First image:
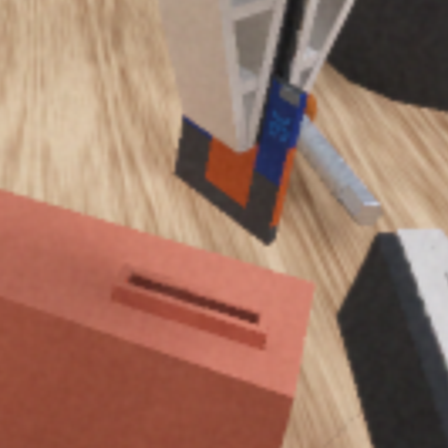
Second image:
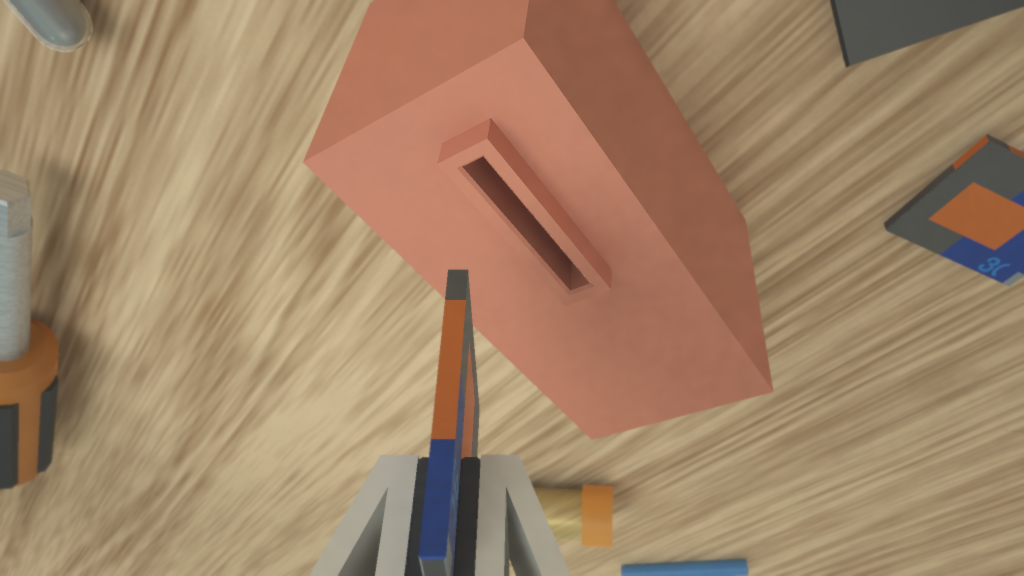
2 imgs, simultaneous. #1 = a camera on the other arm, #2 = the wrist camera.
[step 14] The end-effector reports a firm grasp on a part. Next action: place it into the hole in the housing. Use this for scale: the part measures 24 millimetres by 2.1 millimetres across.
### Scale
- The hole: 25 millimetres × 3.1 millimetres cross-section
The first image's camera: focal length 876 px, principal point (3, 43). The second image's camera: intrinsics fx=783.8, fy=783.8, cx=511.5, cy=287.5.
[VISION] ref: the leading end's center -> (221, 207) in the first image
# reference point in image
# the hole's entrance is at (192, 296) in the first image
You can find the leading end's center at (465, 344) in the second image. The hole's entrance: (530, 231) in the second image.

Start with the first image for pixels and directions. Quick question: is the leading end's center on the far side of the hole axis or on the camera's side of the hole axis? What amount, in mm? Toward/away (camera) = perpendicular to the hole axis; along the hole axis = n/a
far side, 6 mm

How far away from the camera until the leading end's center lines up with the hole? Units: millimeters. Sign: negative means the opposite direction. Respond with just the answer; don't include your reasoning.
-6

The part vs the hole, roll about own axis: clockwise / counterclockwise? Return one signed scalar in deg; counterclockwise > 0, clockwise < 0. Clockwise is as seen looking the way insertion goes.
-33

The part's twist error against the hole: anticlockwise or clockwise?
The twist error is clockwise.

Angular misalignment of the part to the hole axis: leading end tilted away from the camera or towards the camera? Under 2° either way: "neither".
away

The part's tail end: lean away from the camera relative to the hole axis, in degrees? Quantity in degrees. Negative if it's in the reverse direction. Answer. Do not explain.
-6
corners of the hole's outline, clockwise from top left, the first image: (131, 272), (259, 312), (257, 323), (126, 281)
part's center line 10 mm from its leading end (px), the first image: (229, 164)
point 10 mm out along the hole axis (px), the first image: (199, 254)
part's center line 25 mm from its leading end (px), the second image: (450, 548)
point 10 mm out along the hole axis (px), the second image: (523, 289)
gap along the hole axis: 17 mm
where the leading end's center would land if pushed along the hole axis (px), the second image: (482, 239)
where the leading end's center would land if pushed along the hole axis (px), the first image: (207, 280)
